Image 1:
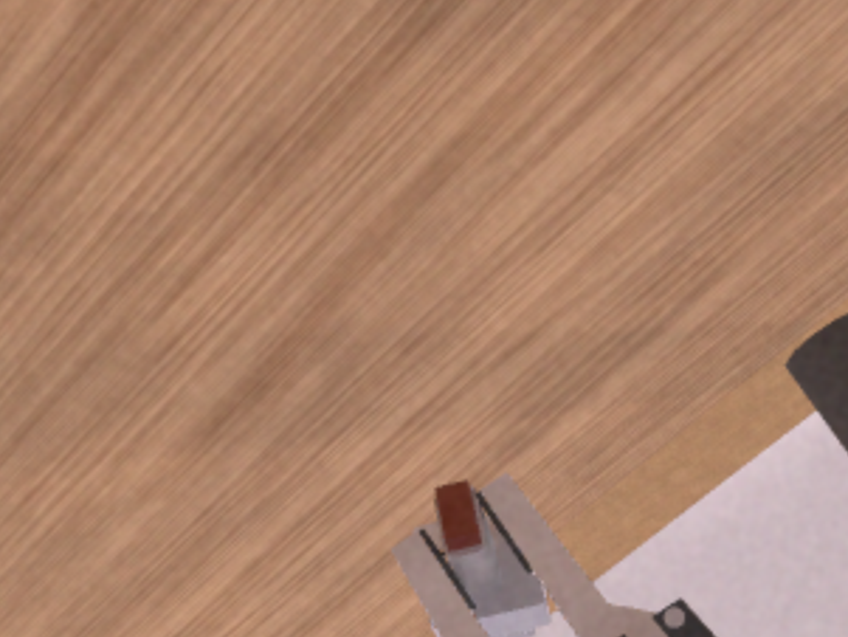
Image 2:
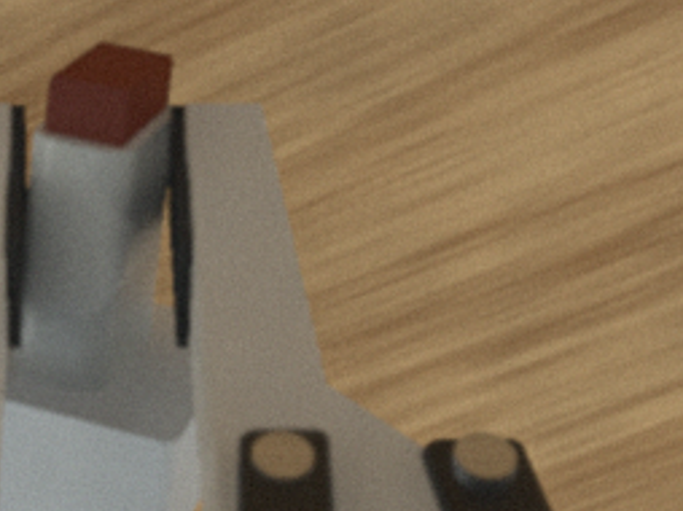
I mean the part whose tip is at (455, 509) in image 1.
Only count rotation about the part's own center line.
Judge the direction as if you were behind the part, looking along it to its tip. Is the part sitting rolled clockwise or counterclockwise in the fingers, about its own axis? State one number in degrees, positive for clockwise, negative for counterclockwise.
-19
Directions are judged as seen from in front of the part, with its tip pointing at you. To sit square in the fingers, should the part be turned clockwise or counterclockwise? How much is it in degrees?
19° counterclockwise
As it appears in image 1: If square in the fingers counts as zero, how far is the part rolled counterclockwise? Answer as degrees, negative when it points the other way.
-19
